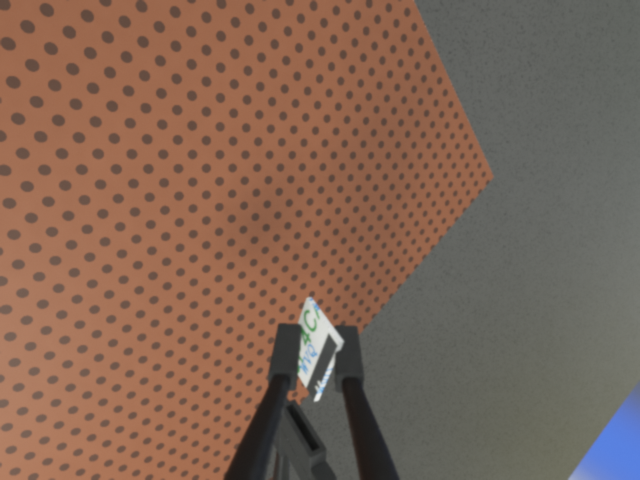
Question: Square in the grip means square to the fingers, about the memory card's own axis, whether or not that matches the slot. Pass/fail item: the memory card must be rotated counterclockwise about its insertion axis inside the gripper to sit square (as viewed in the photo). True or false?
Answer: False

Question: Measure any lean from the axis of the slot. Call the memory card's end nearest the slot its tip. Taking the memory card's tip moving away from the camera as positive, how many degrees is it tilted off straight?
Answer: 4°

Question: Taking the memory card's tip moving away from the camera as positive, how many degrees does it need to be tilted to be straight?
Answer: -4°

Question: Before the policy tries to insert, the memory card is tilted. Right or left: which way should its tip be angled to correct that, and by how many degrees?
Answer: Right, 15 degrees

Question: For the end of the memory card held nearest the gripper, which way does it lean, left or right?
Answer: right
